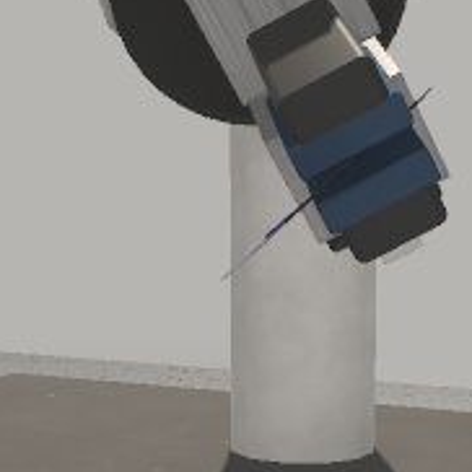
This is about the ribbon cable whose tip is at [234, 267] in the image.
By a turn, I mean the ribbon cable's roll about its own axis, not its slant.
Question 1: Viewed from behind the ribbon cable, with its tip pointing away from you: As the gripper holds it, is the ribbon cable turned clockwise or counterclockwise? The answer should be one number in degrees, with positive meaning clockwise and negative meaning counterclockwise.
29

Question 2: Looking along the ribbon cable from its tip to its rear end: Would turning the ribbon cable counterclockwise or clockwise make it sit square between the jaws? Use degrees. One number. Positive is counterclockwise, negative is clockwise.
-29

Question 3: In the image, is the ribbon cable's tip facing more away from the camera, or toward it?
toward

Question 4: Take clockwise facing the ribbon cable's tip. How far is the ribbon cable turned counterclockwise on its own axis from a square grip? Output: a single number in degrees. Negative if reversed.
29
